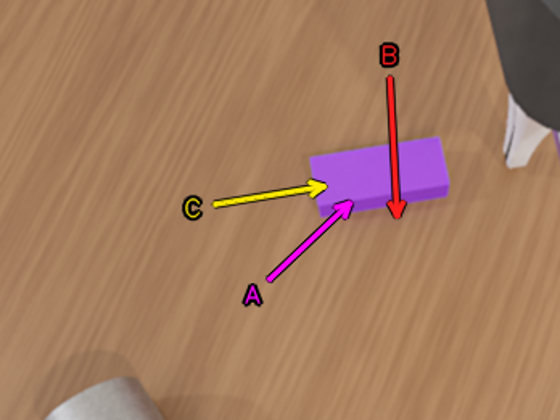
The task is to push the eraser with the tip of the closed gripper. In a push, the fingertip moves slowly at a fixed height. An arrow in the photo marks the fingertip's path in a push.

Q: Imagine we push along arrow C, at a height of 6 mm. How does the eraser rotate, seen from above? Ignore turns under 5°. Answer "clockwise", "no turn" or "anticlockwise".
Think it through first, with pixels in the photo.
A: The push goes from (214, 204) to (323, 186).
In the photo, it goes mostly right.
The center of mass is at (379, 177).
The push's line passes through the center of mass.
Pushing right, through the center of mass, slides it with almost no turn.
Answer: no turn
